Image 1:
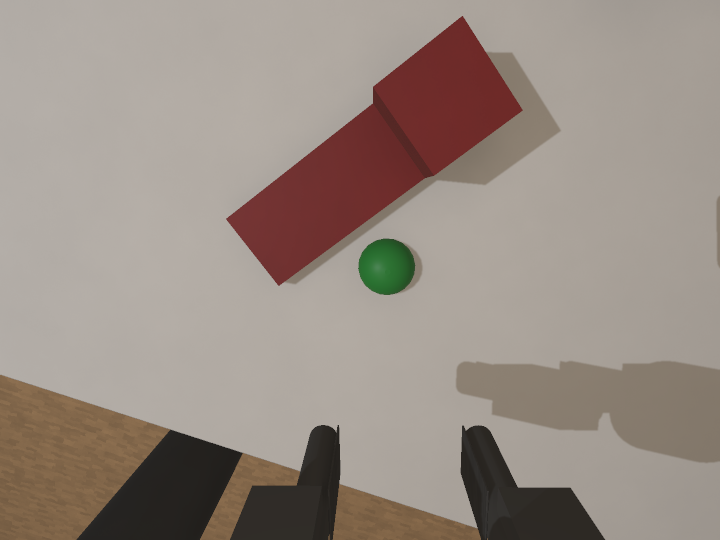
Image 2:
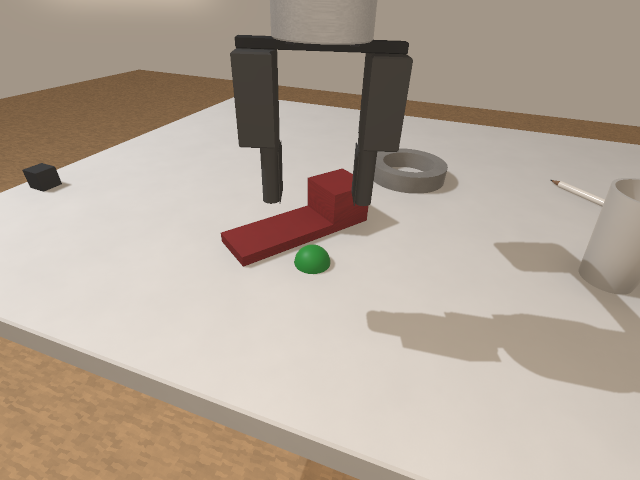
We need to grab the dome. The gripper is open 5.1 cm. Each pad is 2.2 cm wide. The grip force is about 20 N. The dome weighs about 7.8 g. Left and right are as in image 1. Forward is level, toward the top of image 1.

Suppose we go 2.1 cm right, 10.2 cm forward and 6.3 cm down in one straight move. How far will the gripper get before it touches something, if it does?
All the way
